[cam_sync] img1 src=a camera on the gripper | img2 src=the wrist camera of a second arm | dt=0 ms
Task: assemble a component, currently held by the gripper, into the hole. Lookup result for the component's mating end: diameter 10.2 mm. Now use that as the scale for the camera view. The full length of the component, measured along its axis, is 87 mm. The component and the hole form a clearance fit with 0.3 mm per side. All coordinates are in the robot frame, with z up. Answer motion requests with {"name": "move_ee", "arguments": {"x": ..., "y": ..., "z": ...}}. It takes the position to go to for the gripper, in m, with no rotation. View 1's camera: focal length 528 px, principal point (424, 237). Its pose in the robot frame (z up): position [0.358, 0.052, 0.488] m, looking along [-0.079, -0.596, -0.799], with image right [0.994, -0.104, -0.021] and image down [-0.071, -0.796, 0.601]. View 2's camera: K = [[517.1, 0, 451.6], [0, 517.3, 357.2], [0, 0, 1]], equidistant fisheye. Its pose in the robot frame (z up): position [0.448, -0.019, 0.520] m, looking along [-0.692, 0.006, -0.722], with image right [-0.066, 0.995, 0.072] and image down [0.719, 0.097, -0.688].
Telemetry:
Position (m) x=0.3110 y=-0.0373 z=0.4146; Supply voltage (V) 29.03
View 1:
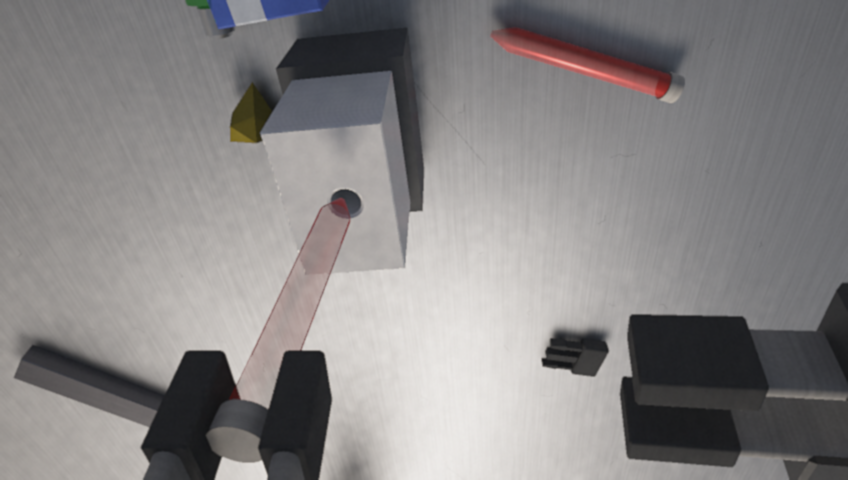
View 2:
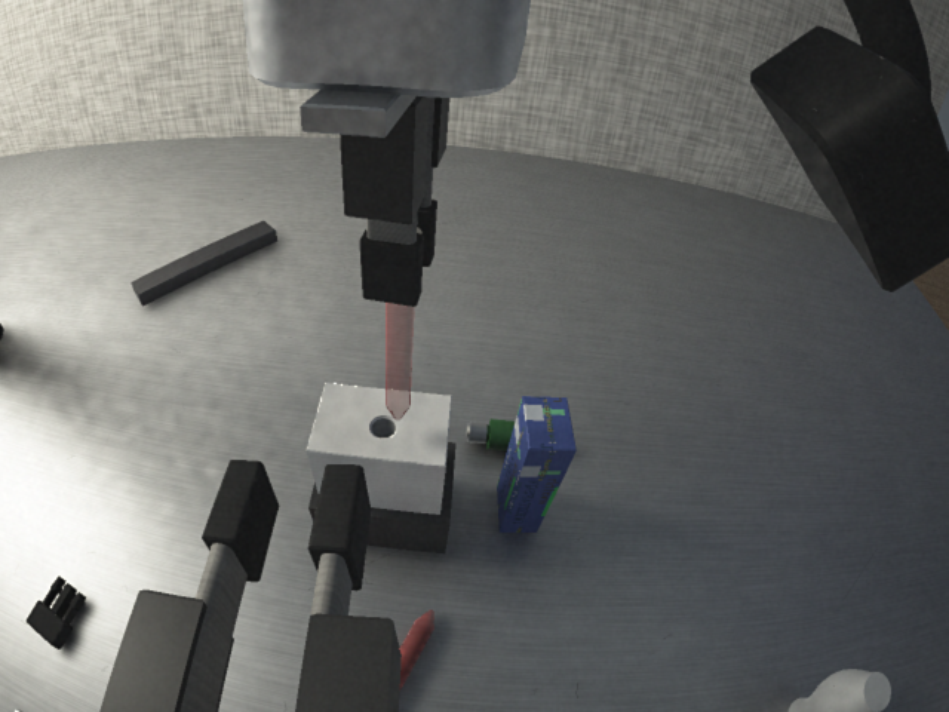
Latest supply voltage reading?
29.03 V
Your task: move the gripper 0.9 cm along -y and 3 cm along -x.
{"name": "move_ee", "arguments": {"x": 0.2810, "y": -0.0463, "z": 0.4146}}
